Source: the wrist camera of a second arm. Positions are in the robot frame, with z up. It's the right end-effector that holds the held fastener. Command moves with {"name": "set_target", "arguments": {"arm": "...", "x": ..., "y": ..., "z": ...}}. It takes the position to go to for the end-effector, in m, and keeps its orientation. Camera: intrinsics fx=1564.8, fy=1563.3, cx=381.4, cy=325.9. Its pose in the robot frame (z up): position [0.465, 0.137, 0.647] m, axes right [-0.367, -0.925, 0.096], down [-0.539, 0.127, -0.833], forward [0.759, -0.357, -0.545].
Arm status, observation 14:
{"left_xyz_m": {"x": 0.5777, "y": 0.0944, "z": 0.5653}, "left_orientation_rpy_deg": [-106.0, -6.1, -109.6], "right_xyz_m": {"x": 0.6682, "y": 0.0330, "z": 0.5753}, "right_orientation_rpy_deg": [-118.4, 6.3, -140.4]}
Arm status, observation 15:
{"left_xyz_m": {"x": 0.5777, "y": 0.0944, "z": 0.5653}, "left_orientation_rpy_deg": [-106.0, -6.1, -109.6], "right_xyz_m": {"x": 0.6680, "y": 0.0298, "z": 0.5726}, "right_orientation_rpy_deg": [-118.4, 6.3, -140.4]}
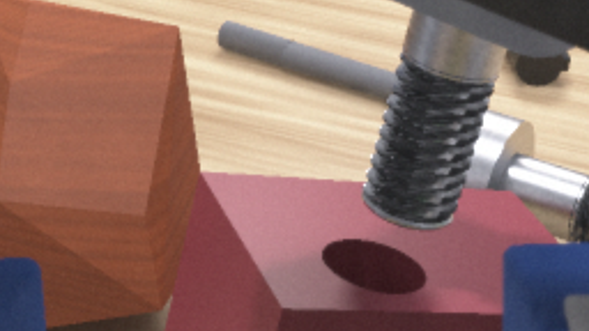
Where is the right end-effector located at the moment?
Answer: {"x": 0.6680, "y": 0.0298, "z": 0.5726}
